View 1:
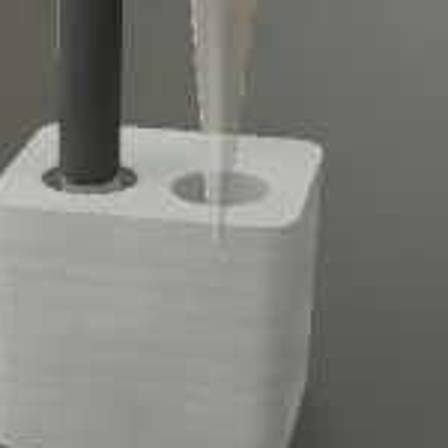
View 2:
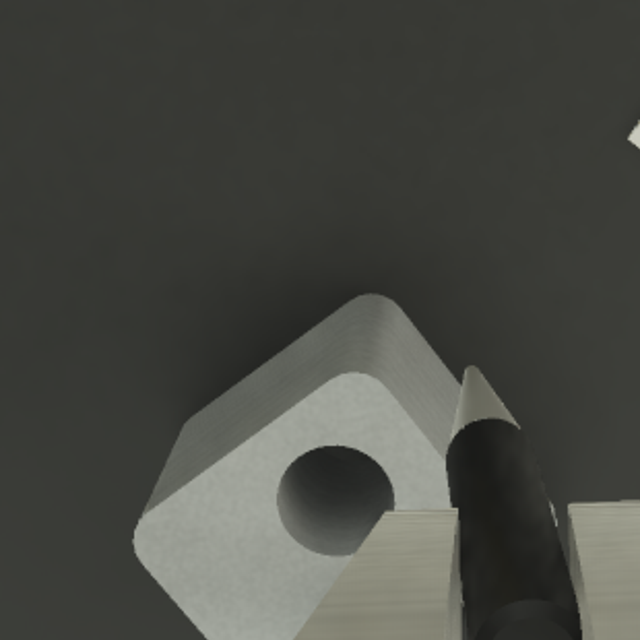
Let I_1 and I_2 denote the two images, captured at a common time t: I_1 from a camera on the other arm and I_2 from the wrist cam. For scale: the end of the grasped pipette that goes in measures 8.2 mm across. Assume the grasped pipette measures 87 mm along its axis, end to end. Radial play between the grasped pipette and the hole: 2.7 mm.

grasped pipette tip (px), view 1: (216, 240)
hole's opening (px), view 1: (219, 188)
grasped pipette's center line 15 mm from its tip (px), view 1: (219, 125)
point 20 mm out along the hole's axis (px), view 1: (225, 41)
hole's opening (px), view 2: (335, 501)
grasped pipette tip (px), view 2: (471, 372)
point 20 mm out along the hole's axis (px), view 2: (322, 564)
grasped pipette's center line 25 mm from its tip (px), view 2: (484, 431)
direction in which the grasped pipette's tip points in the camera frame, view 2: [-0.08, -0.30, 0.95]
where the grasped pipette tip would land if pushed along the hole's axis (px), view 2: (472, 369)
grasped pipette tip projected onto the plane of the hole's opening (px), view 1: (216, 250)

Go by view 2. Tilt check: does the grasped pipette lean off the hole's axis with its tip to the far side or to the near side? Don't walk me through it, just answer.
far side

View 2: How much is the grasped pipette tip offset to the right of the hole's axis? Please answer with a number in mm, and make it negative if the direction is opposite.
13

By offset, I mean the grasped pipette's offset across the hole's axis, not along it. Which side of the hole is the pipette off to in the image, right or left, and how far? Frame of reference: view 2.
Right, 13 mm

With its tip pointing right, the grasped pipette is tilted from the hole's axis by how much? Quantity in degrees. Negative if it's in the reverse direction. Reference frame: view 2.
-3

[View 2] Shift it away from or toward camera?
Away

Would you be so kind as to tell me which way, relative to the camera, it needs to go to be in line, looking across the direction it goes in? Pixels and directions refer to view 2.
Away from the camera

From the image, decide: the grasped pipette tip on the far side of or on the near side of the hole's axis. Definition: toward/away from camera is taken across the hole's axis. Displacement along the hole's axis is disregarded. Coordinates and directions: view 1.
near side

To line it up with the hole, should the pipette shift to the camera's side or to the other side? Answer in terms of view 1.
the other side
